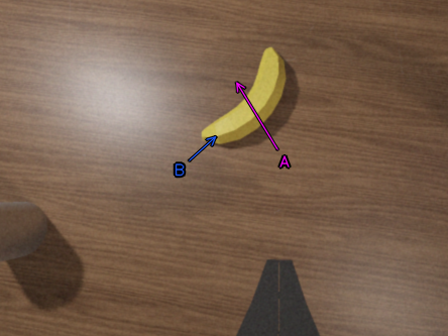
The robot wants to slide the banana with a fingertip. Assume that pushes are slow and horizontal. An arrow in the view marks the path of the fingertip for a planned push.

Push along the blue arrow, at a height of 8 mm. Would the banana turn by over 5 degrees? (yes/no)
no
